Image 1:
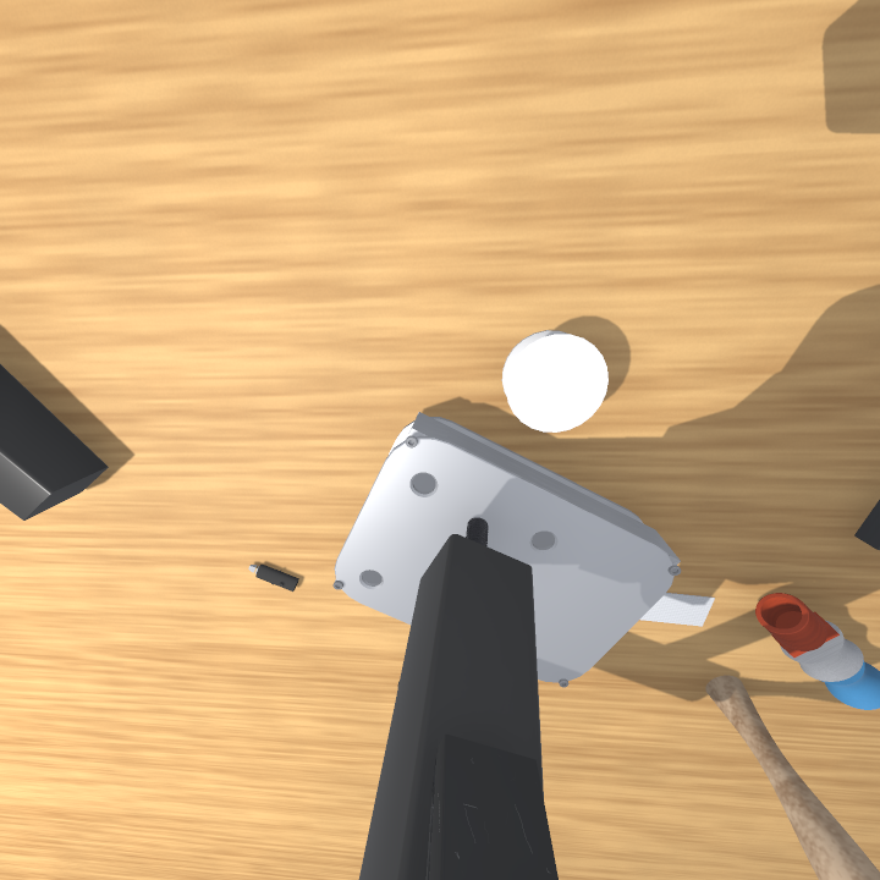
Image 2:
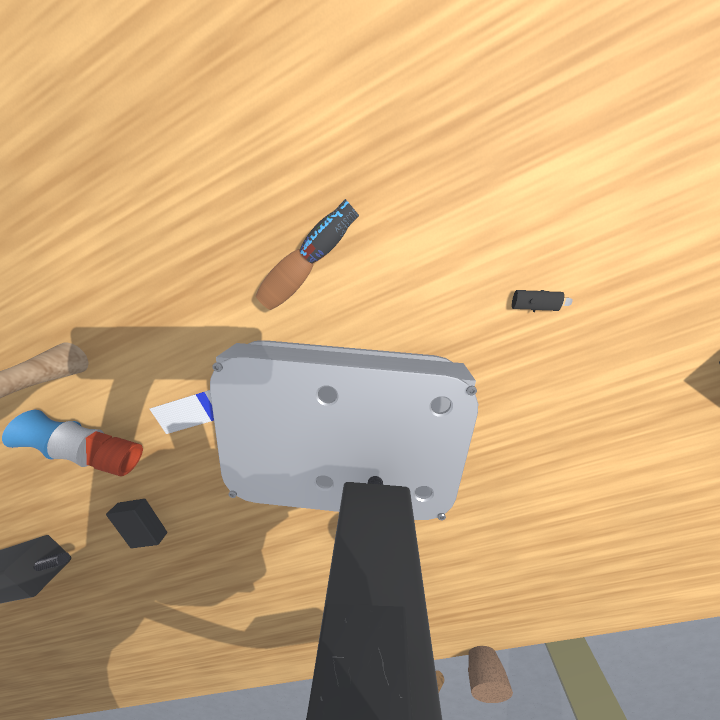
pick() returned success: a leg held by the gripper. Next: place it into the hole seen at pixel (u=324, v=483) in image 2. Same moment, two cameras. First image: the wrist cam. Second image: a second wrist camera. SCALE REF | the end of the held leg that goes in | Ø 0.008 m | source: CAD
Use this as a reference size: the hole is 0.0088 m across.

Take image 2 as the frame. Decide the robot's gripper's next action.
Tilt the leg's back end 11.2 deg away from the camera, pivoting on its leading end. Shift the leg 26 mm left and 6 mm away from the camera. Then slide it straight in.
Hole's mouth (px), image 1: (543, 542)
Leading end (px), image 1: (477, 524)
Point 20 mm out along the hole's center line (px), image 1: (555, 580)
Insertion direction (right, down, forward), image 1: [0.07, -0.36, 0.93]
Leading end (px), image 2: (375, 482)
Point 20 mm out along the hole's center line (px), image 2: (316, 516)
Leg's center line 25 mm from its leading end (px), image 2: (374, 517)
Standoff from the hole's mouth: 1 mm
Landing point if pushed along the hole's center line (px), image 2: (375, 481)
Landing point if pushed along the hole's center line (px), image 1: (477, 523)

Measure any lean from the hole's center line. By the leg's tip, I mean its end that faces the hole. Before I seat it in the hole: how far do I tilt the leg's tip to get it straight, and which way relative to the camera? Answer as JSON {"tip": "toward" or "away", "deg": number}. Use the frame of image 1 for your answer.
{"tip": "away", "deg": 9.1}

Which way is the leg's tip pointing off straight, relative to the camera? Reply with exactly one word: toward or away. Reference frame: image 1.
toward
